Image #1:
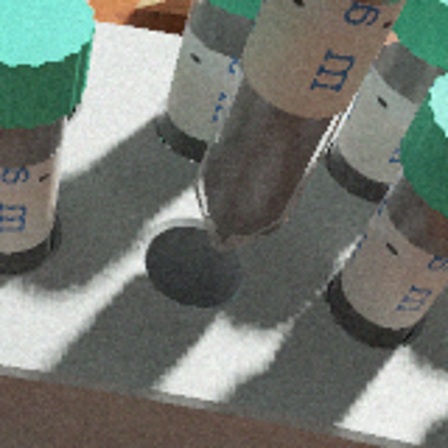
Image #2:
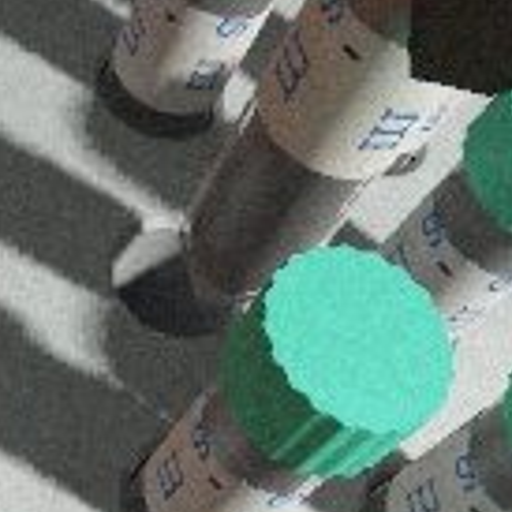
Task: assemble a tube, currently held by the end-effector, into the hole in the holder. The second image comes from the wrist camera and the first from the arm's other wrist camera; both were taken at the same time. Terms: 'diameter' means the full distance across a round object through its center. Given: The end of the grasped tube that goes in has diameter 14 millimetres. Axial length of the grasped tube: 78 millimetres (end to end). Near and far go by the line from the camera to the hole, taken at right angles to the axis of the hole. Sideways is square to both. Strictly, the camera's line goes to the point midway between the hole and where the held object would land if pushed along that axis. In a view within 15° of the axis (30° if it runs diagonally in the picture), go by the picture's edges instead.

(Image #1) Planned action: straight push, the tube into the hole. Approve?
No. Swing the tube's tail end 2 deg left, pivoting on its lower end. Shift the tube 2.6 mm left and 3.2 mm toward the camera. Then guide it straight in.
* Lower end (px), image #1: (221, 242)
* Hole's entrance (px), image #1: (195, 262)
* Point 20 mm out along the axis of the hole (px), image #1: (224, 180)
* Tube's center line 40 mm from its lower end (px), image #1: (302, 66)
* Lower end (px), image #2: (208, 293)
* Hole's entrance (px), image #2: (178, 278)
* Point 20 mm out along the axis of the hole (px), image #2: (235, 191)
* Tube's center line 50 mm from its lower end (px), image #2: (378, 44)
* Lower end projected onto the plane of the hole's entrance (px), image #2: (200, 304)
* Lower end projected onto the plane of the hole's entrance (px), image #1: (217, 253)
